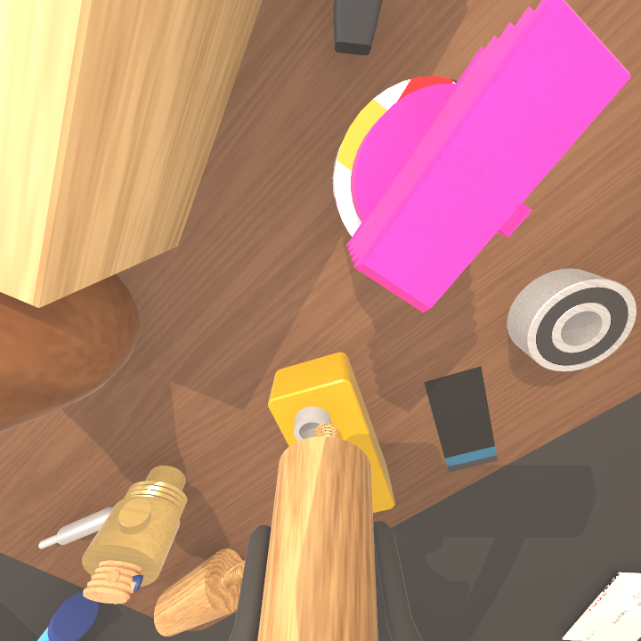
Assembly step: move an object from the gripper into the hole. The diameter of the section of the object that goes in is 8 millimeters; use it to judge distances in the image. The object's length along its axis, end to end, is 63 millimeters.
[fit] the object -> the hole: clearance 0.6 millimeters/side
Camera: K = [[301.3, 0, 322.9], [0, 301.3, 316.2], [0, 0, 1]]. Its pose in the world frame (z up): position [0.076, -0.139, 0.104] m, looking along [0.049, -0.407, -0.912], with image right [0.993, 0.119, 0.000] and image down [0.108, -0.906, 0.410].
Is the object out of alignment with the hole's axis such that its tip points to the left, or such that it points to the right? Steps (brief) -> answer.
Tip at (326, 430)
50 mm back along its center line: (318, 631)
If it were straight, that would be at (328, 626)
The difference has a component of 9.9 px to the left
At about 5.13 px/mm, that's 9.9 / 5.13 = 1.9 mm
Its rear end leans asin(1.9 / 50) = 2° that way, so its tip points to the right
Final answer: Right
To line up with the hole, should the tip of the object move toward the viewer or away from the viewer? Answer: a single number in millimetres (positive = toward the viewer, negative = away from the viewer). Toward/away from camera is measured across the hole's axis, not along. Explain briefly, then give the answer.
Tip at (326, 430), hole at (312, 432)
Gap along the axis ≈ 0.9 mm
Pushed straight in, it lands at (326, 428)
Its miss has a component of 3.9 px toward the viewer
Scale that way ≈ 2.17 px/mm
Offset = 3.9 / 2.17 = 1.8 mm
Final answer: -1.8
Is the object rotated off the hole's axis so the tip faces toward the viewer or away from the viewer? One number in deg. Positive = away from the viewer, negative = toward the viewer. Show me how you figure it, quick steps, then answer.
If it were straight, the object would be seen about 45° from end-on
It's seen about 48° from end-on
Its rear end leans 48 - 45 = 3° away from the viewer, so its tip points toward the viewer
Final answer: -3
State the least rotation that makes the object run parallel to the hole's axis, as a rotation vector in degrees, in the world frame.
[-3, 2, 0]
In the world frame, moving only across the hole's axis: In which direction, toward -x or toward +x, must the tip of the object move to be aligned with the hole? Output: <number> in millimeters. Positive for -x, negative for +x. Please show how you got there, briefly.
Move to the right ≈ -4.8 mm, along [0.99, 0.10, 0.00]
Move away from the viewer ≈ 1.8 mm, along [0.10, -0.99, 0.00]
x: -4.8 × 0.99 + 1.8 × 0.1 = -4.6 mm
Final answer: 4.6
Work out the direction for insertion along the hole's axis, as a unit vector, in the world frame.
[0.00, 0.00, -1.00]
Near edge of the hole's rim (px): (312, 422)
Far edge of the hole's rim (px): (312, 442)
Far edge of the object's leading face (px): (325, 438)
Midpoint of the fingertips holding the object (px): (321, 527)
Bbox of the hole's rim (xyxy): [299, 422, 325, 442]
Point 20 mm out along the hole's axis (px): (310, 485)
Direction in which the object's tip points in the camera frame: [0.04, -0.46, 0.89]
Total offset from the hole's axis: 5.1 mm
